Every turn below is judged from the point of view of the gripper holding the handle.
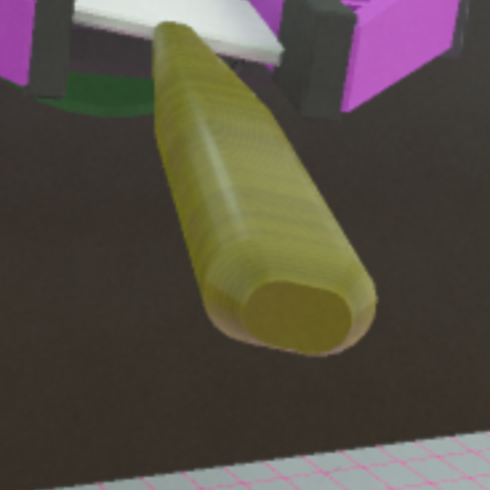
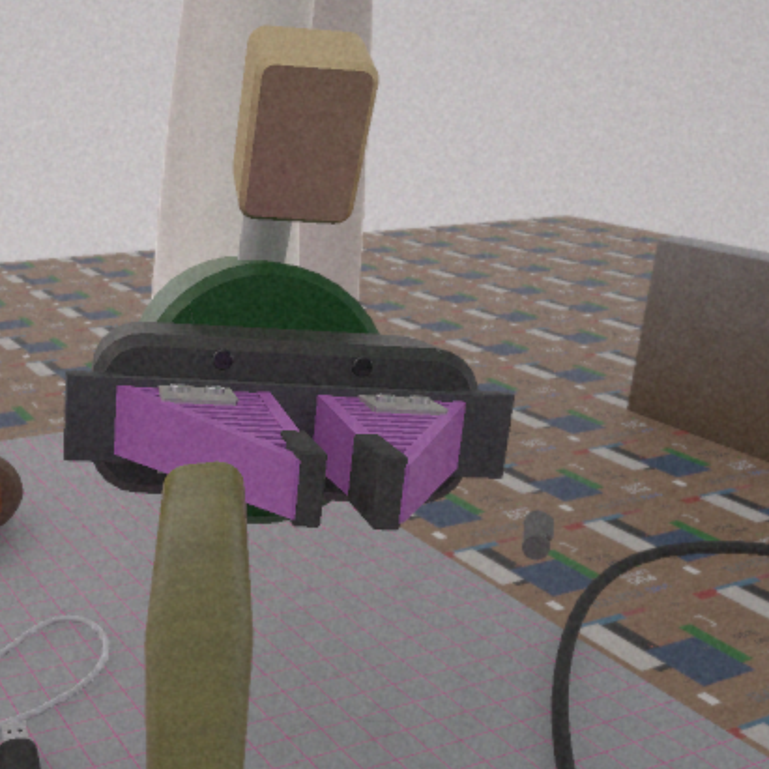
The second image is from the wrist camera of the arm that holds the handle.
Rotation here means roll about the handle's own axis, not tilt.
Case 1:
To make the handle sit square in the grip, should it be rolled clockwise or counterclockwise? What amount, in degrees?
Clockwise, 7.0 degrees
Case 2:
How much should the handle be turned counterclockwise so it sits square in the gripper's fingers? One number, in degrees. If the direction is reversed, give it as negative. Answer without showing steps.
-7.0
